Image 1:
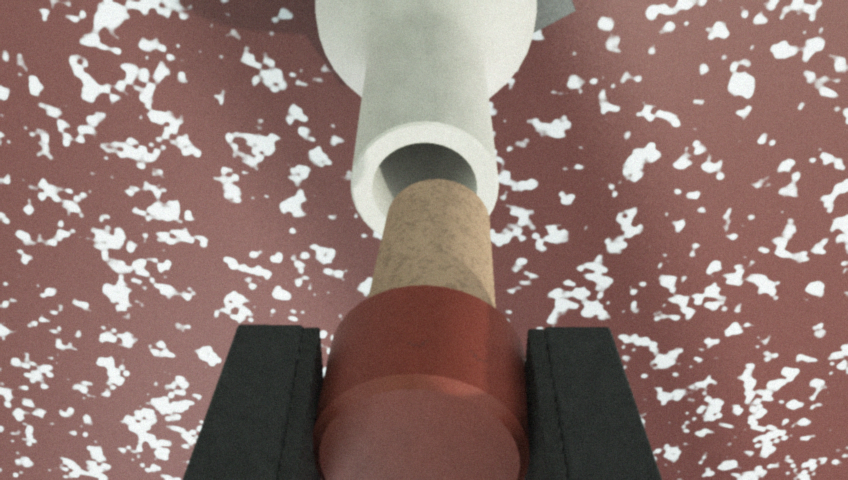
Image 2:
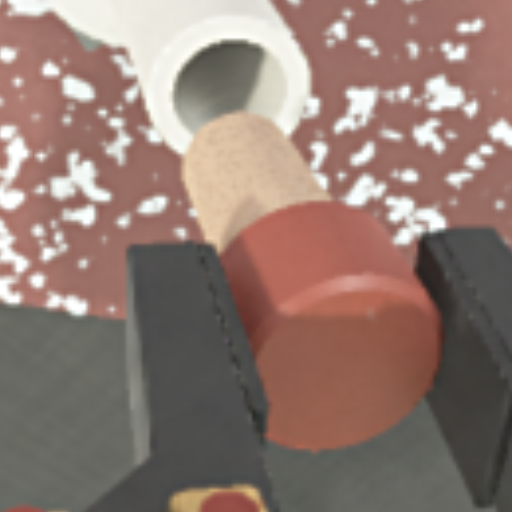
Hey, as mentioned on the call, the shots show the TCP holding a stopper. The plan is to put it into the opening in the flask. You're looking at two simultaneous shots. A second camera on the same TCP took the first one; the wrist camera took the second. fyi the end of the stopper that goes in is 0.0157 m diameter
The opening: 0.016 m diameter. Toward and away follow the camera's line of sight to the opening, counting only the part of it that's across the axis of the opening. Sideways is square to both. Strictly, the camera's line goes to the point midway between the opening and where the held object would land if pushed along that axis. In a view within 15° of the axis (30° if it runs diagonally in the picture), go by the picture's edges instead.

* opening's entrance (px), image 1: (424, 188)
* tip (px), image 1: (438, 223)
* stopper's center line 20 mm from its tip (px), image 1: (430, 315)
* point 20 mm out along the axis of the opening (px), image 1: (424, 267)
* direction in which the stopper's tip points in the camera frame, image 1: [0.06, -0.57, 0.82]
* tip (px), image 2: (237, 162)
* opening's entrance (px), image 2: (230, 92)
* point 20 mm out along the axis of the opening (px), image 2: (263, 163)
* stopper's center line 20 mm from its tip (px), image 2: (281, 247)
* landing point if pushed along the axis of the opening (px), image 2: (215, 113)
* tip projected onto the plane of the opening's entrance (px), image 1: (437, 171)
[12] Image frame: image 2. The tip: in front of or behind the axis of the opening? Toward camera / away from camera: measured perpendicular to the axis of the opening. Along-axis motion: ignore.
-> behind
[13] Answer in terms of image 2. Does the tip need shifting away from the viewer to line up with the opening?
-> no
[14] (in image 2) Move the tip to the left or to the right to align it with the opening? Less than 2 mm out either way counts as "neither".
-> right
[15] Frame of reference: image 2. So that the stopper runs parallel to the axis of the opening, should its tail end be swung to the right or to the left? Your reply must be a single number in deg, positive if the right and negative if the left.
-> -3
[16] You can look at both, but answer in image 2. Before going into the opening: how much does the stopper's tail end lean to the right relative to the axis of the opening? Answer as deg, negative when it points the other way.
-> 3
